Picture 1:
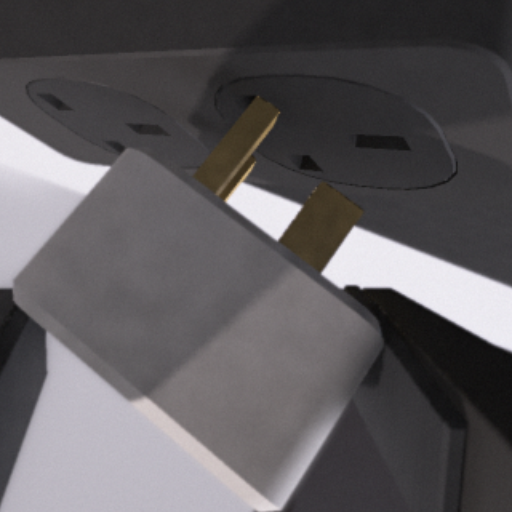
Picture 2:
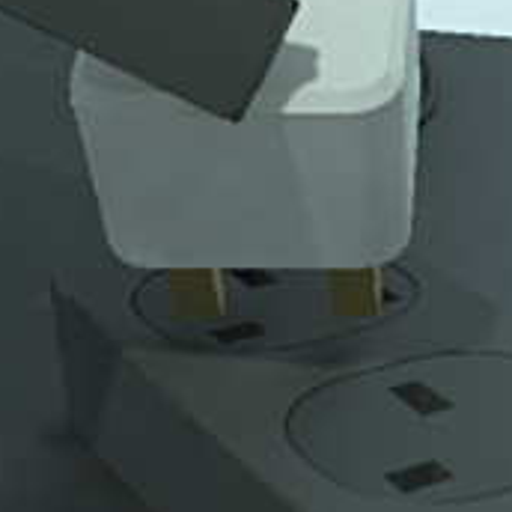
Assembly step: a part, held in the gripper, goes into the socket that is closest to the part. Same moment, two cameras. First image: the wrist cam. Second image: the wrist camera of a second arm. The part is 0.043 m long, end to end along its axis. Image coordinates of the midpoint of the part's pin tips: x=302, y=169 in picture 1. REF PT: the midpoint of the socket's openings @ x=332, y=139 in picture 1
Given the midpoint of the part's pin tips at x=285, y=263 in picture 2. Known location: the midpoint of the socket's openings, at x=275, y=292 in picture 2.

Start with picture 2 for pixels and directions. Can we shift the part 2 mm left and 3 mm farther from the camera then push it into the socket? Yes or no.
No. Swing the part's rear end 4 deg right and 20 deg farther from the camera, pivoting on its tip. Twist it 35 deg counterclockwise, as seen from its rear end. Then make that move, and guide it straight in.
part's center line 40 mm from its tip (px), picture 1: x=149, y=375
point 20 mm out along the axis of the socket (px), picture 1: x=302, y=257
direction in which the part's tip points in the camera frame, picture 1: [0.62, -0.74, 0.28]
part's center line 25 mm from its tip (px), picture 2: x=265, y=117
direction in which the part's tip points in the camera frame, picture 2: [0.04, 0.56, 0.83]
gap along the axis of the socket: 6 mm
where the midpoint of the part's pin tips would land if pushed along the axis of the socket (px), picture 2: x=286, y=301
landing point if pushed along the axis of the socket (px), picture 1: x=310, y=138
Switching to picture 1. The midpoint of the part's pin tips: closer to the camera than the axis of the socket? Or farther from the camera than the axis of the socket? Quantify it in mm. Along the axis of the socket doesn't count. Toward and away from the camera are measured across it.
farther, 2 mm
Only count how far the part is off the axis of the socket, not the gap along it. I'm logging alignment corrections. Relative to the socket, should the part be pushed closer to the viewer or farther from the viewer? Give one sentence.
It should be pushed closer to the viewer.
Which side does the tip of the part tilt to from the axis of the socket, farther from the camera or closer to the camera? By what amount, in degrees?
farther, 5 deg
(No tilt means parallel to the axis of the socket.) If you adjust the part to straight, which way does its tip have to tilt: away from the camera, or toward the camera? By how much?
Toward the camera, 5 degrees
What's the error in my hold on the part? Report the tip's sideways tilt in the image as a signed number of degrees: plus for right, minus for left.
20°
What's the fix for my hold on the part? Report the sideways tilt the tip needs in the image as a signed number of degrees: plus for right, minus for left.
-20°
